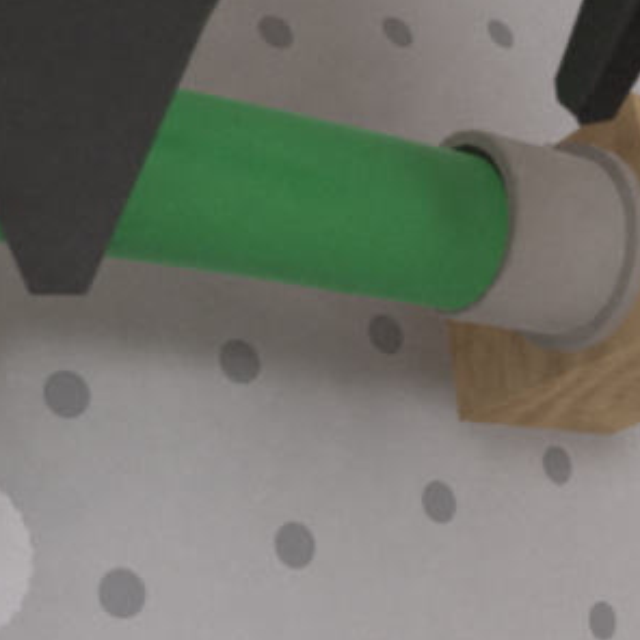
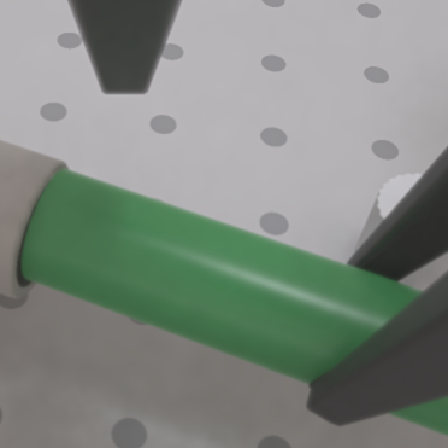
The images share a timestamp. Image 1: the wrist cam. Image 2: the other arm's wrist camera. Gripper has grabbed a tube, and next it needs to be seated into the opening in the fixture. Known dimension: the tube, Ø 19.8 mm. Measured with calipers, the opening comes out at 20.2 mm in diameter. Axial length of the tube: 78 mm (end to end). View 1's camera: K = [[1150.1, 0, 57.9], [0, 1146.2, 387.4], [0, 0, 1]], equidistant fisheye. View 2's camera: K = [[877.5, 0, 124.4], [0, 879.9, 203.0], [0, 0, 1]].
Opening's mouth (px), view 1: [456, 222]
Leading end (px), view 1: [457, 232]
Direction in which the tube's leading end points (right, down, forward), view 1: [0.95, 0.09, 0.31]
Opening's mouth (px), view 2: [42, 230]
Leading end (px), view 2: [47, 224]
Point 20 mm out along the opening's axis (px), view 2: [153, 269]
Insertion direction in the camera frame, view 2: [-0.93, -0.31, 0.19]
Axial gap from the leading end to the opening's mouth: 0 mm
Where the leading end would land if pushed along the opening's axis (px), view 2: [46, 223]
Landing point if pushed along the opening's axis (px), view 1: [459, 232]

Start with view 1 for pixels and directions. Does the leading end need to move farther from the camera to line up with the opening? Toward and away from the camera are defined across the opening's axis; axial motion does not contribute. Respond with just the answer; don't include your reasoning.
Yes

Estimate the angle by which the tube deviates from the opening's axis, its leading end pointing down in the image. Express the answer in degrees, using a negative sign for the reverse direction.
0.4
